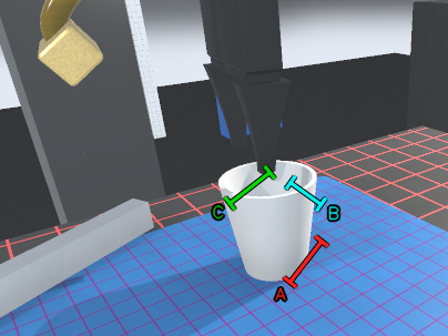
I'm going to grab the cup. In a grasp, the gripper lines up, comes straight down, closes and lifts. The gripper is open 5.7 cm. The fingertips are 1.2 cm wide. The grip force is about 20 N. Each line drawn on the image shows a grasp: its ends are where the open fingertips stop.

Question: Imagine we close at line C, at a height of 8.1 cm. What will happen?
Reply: The fingers miss it, and close on air.
